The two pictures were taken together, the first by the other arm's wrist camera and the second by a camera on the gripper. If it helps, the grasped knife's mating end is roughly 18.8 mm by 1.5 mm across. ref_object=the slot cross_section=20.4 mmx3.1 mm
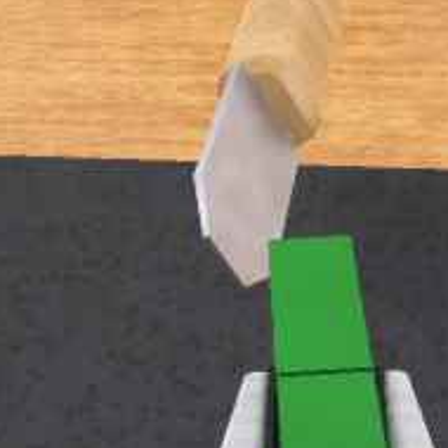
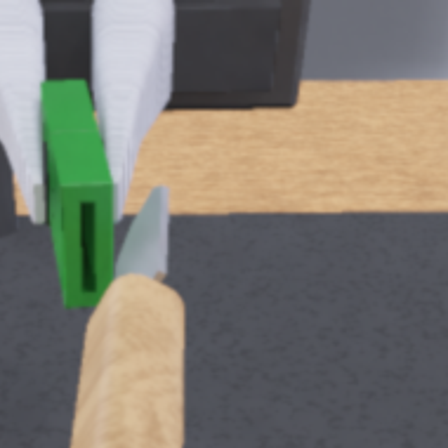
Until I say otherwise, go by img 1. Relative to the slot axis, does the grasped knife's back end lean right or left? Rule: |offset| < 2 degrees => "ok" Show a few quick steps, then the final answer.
Tip at (224, 262)
50 mm back along its center line: (276, 80)
If it were straight, that would be at (222, 79)
The difference has a component of 53.8 px right
At about 5.93 px/mm, that's 53.8 / 5.93 = 9.1 mm
Its back end leans asin(9.1 / 50) = 10° that way, so its tip points left
Answer: Right
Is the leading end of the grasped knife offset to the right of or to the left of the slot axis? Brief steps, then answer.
Tip at (224, 262), slot at (310, 318)
Gap along the axis ≈ 1.8 mm
Pushed straight in, it lands at (225, 271)
Its miss has a component of 82.5 px left
Scale that way ≈ 7.45 px/mm
Offset = 82.5 / 7.45 = 11.1 mm
Answer: Left
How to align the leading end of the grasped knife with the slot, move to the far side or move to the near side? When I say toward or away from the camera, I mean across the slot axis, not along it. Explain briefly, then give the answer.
Img 1: tip at (224, 262), slot at (310, 318)
Img 2: tip at (143, 208), slot at (88, 248)
Let g be the gap along the axis, d the offset away from img 1's camera, and s the offset to the right in img 1
s ≈ -11.1 mm
In img 1 it looks 8.5 mm out along the axis: 0.66 g - 0.75 d - 0.05 s = 8.5
In img 2 it looks -5.2 mm out along the axis: 0.48 g + 0.86 d - 0.16 s = -5.2
Solving: g = 1.7 mm, d = -9.1 mm
Answer: Far side
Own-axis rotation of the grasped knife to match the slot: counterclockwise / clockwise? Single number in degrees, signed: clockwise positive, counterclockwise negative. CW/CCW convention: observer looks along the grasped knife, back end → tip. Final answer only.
-27
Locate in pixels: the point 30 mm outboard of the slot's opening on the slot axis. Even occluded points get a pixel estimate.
(297, 194)
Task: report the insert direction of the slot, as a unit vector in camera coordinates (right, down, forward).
[0.07, 0.69, -0.72]
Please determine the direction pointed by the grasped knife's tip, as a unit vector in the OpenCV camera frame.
[-0.11, 0.69, -0.72]
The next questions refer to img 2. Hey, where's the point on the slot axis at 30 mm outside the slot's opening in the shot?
(105, 327)
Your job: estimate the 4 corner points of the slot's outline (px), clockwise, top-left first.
(79, 201), (95, 201), (96, 292), (81, 293)
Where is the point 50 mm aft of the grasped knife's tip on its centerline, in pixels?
(132, 349)
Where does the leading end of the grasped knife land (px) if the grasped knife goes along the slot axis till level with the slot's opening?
(142, 203)
